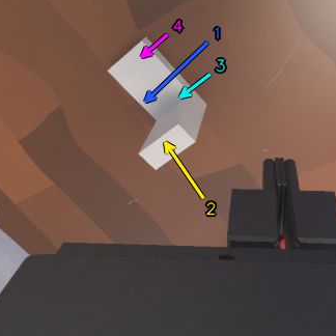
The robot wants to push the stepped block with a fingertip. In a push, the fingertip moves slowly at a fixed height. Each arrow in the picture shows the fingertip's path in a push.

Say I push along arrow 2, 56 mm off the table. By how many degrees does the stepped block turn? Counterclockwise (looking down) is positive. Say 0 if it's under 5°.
0
